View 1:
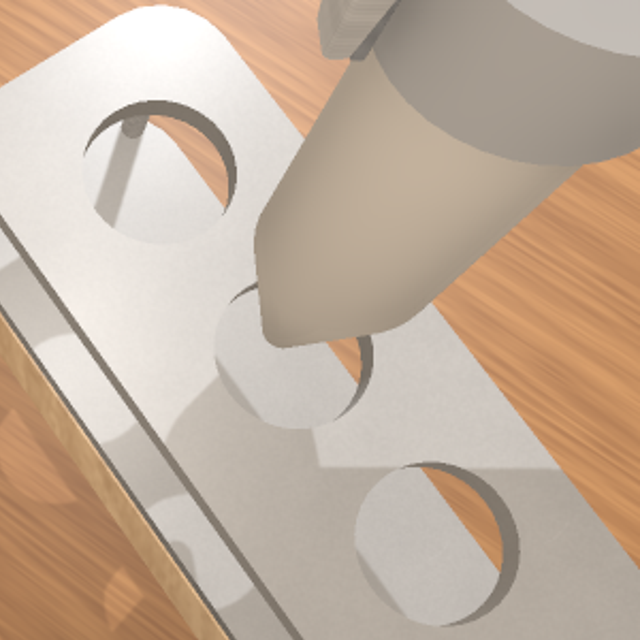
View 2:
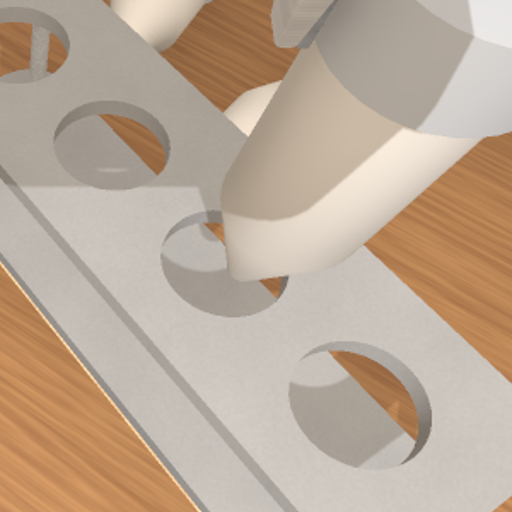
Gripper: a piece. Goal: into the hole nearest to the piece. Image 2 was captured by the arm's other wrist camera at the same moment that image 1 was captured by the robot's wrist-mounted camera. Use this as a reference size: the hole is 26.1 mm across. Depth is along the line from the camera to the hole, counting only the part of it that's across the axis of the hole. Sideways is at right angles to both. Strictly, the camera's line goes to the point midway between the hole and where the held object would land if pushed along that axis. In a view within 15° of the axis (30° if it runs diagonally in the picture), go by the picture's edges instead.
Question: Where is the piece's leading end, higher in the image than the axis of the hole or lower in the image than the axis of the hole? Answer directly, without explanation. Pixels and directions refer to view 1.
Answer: Higher
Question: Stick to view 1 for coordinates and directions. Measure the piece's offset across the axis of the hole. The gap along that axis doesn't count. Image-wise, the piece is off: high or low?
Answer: High
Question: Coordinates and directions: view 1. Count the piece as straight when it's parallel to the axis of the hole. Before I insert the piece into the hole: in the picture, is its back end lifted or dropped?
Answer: Lifted
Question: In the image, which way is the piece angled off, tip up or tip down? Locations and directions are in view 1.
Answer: Tip down
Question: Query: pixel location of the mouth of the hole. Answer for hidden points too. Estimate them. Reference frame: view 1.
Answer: [293, 351]
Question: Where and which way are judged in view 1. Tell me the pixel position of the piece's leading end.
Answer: [281, 330]
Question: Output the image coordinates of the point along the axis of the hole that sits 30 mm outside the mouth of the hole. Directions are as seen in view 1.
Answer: [394, 270]
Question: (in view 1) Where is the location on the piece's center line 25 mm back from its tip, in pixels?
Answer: [356, 239]
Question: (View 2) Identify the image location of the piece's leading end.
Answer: [242, 267]
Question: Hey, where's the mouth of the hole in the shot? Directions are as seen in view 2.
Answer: [224, 261]
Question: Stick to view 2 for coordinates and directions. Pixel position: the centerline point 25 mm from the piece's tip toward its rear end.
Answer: [302, 195]
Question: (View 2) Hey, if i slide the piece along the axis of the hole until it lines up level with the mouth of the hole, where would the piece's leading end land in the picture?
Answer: [239, 273]
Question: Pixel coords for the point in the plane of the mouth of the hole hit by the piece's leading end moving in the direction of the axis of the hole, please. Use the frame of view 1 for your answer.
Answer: [276, 334]
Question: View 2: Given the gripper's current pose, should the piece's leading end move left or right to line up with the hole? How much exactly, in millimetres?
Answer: 3.7 mm left
